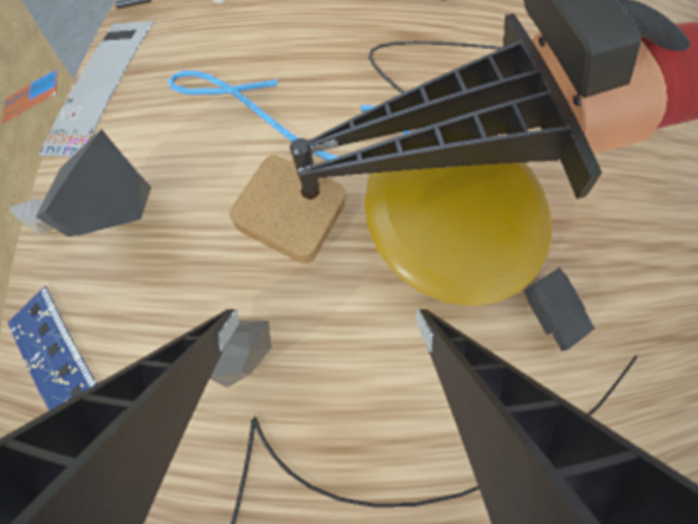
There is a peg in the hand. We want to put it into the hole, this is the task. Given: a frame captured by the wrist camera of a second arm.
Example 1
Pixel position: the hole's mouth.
x=310, y=190

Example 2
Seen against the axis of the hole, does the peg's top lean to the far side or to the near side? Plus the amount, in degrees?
Far side, 5°

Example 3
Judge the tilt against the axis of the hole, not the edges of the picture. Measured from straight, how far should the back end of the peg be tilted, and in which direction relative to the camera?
5°, toward the camera

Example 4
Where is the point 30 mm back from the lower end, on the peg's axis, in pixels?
x=300, y=150

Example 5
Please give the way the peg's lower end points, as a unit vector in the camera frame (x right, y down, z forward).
[0.09, 0.43, 0.90]

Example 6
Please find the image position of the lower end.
x=310, y=186

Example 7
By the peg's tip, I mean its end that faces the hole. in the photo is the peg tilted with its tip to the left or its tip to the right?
right

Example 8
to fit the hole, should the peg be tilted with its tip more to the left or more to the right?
left

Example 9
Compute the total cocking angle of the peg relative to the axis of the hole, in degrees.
7°
